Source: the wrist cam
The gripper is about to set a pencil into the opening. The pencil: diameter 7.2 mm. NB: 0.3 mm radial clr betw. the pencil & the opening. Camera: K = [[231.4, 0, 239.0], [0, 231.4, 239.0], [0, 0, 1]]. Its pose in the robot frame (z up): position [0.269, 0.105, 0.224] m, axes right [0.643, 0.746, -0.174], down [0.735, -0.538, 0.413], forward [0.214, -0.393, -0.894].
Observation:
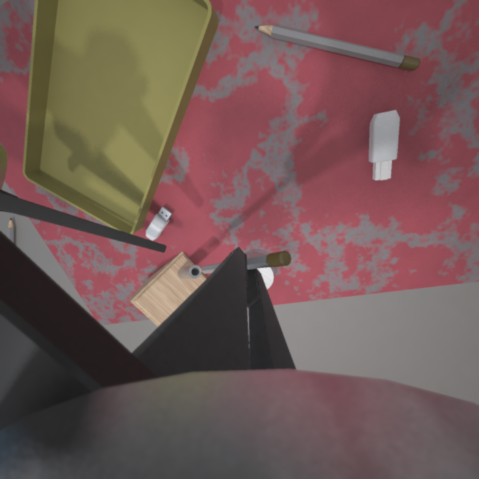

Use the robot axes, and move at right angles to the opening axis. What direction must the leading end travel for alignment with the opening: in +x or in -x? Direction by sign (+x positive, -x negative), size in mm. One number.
0.7
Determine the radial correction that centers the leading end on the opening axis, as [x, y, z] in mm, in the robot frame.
[0.7, -0.4, 0.5]
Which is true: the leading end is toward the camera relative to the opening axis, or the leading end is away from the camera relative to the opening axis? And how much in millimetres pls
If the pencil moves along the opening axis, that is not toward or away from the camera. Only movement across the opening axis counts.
0.1 mm away
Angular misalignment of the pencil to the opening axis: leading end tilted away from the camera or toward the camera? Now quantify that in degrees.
1° toward
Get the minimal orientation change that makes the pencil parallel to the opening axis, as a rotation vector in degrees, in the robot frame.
[1, 0, 0]
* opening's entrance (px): [195, 271]
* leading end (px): [199, 270]
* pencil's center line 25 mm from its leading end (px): [209, 268]
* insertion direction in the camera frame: [-0.47, 0.15, 0.87]
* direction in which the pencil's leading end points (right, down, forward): [-0.48, 0.16, 0.86]
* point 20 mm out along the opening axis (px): [202, 271]
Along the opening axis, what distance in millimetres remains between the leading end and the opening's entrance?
Can't tell exactly from this far: probably 3 to 27 mm. A closer look would help.
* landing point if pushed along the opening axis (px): [195, 270]
